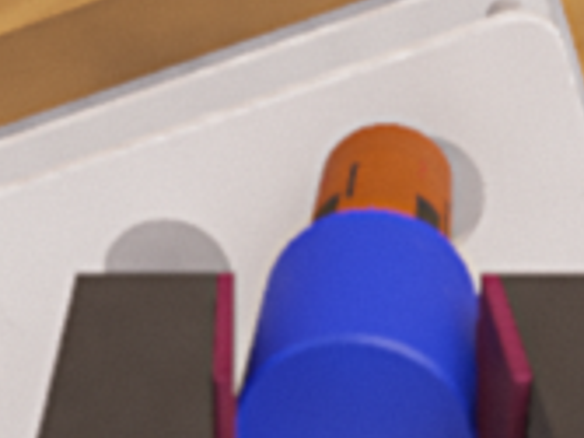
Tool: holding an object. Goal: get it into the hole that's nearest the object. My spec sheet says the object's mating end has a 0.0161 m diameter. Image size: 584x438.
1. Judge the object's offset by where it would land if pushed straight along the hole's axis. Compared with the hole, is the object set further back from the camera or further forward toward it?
Further forward

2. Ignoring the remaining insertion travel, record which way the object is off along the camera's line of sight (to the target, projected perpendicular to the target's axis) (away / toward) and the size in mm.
Toward, 4.8 mm

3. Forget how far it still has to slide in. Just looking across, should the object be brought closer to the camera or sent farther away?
farther away

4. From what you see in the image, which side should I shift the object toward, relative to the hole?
The right

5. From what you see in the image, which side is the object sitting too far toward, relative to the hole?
The left

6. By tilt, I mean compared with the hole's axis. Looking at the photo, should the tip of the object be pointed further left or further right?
It should be pointed further left.

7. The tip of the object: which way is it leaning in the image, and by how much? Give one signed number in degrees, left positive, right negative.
-4°
